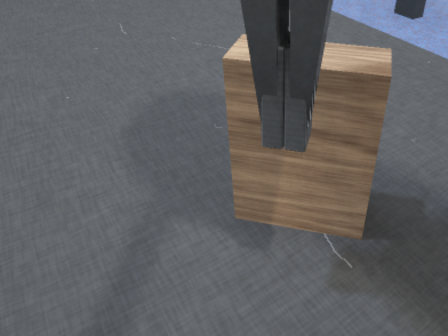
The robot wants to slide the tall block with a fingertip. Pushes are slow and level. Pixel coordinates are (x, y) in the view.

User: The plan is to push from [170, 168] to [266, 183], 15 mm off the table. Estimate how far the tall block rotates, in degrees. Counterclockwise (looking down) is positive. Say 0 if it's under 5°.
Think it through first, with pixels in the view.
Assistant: In the view, it goes mostly right.
The center of mass is at [305, 142]. Projected to the push's height, it's at [302, 189].
The push's line passes through the center of mass.
Pushing right, through the center of mass, slides it with almost no turn.
Answer: 0
